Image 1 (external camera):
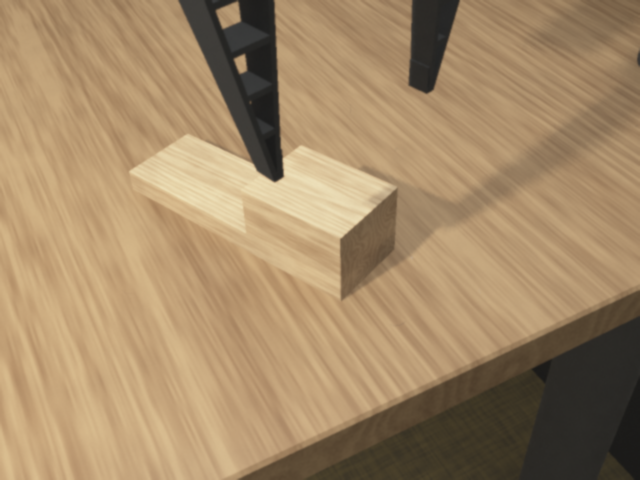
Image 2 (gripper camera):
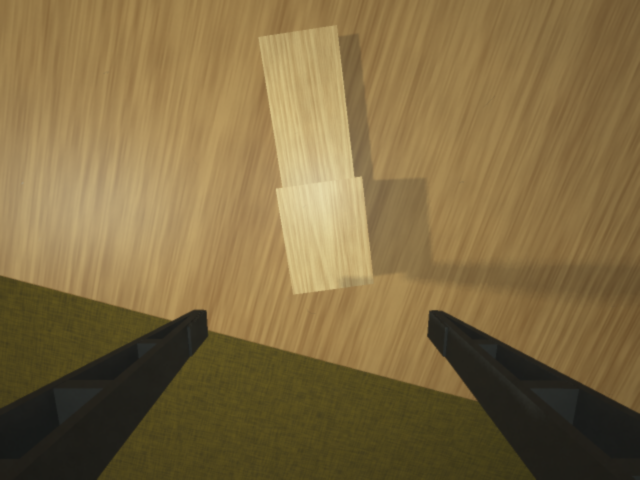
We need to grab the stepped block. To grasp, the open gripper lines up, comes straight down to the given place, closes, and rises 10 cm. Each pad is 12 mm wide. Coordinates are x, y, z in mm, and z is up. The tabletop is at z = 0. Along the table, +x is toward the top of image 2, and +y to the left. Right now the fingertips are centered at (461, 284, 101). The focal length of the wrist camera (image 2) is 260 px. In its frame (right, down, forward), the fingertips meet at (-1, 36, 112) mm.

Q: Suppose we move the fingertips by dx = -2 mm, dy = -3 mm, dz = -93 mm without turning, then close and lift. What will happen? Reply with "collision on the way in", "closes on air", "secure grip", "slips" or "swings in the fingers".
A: secure grip

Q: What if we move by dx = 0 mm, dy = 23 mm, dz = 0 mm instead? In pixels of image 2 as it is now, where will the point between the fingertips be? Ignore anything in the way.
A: (264, 323)

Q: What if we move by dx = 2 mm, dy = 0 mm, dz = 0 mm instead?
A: (318, 318)

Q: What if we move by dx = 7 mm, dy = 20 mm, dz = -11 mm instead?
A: (274, 297)
